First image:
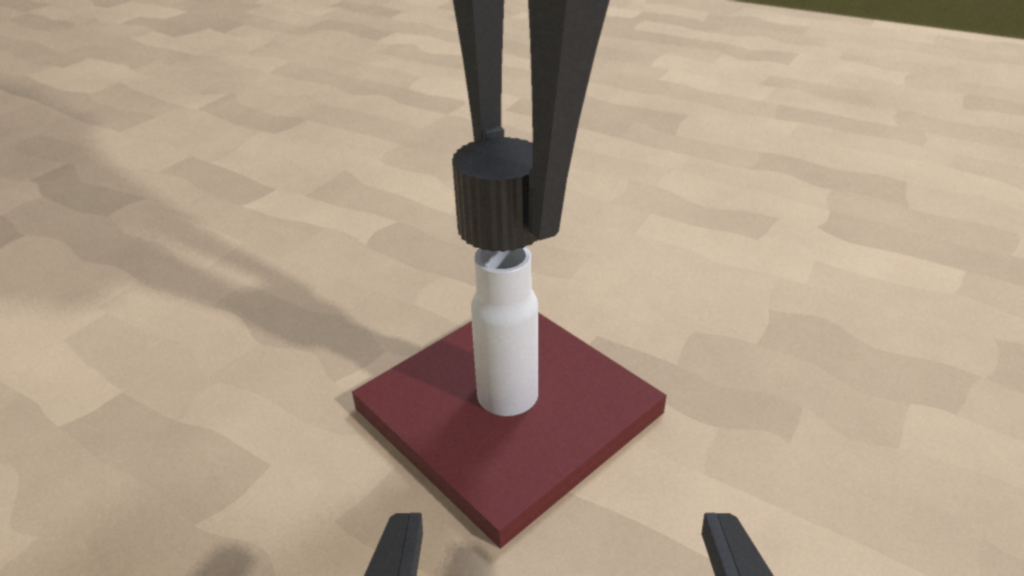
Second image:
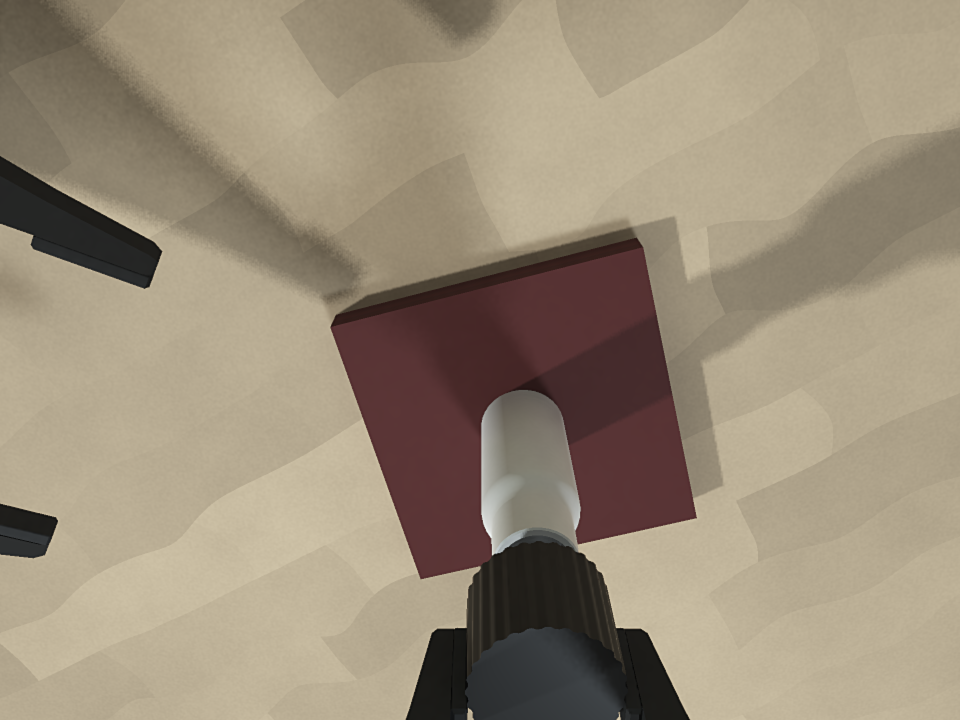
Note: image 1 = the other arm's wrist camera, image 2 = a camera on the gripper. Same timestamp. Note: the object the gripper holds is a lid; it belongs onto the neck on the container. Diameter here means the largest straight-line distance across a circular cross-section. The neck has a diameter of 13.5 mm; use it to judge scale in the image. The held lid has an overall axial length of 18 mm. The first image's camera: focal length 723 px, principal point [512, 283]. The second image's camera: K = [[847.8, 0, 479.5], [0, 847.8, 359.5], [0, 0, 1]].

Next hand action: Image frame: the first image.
It's lined up and straight, so slide it straight on.
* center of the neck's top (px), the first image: [502, 255]
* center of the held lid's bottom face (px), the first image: [501, 226]
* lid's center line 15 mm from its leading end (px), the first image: [499, 167]
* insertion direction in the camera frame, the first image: [0.02, 0.80, 0.60]
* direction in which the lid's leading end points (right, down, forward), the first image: [0.02, 0.80, 0.60]
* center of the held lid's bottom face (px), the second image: [537, 600]
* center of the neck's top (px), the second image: [536, 565]
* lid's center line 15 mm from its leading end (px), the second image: [544, 676]
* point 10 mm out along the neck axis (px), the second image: [540, 609]
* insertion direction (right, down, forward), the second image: [0.00, -0.39, 0.92]
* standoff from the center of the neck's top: 8 mm
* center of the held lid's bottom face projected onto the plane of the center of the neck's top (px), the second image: [534, 565]
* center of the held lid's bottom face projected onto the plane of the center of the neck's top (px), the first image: [502, 256]
